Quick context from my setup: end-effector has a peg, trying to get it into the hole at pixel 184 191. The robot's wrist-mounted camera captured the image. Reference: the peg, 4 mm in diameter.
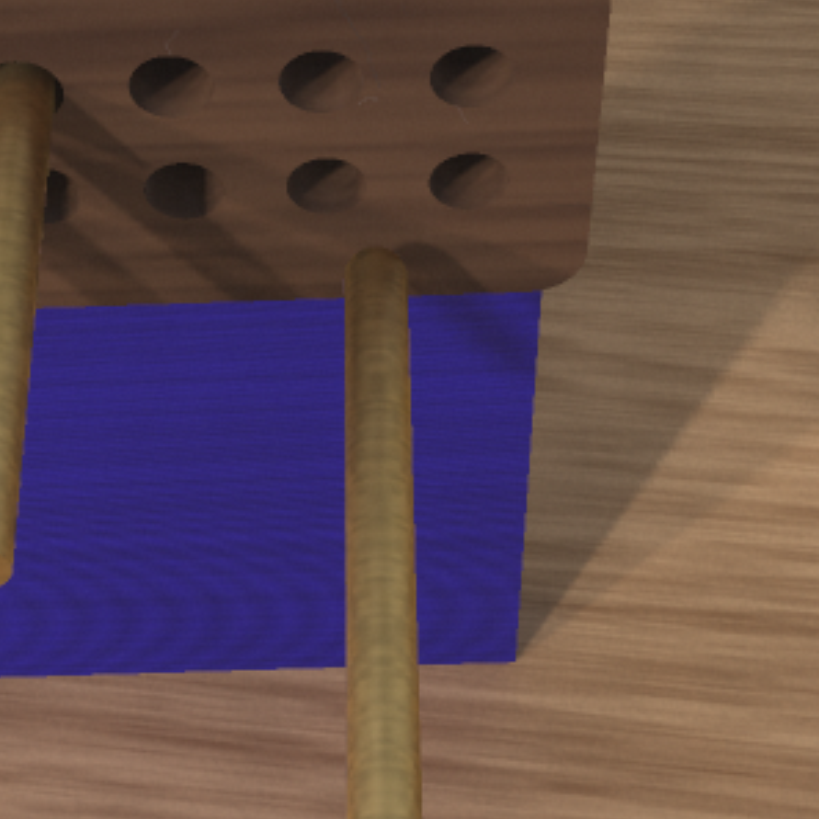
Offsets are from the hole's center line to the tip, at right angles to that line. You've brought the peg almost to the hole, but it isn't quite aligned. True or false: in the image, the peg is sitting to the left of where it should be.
False

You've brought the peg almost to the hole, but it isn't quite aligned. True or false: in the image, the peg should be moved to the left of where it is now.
True

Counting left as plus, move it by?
12.2 mm

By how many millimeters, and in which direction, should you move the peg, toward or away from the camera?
2.7 mm toward the camera

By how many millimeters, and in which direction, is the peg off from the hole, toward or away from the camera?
2.7 mm away from the camera

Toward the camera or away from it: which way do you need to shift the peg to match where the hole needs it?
Toward
